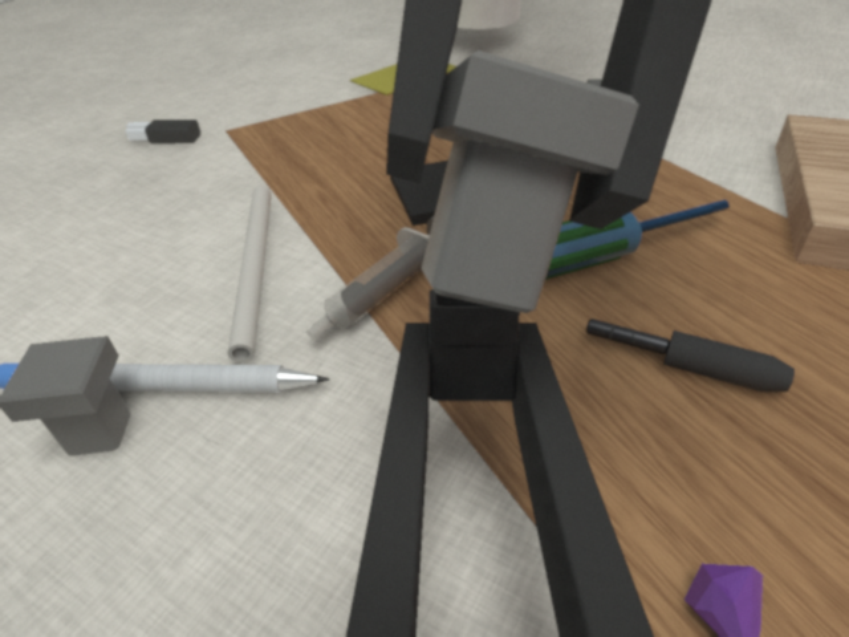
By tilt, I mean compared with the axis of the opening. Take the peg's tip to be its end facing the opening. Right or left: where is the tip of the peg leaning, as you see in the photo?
left
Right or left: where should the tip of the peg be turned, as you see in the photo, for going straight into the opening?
right
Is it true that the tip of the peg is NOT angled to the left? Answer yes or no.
no
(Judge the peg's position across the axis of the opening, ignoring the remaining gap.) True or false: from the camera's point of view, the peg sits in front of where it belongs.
True
